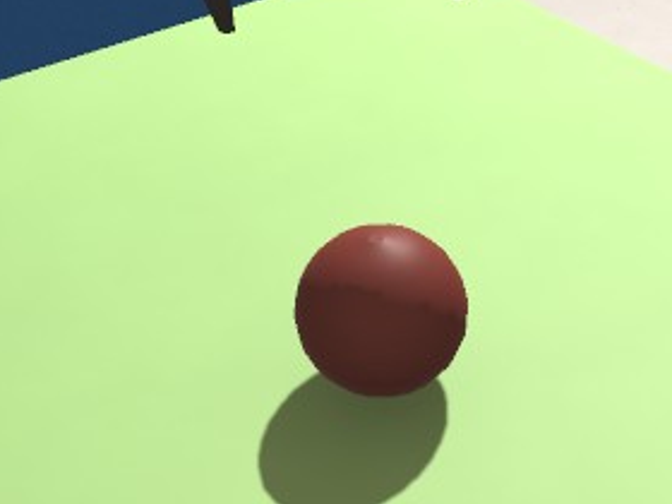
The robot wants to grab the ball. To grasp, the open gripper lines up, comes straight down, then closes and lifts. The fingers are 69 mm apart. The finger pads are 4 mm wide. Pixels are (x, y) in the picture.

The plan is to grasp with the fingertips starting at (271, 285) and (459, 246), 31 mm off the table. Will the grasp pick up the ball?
No
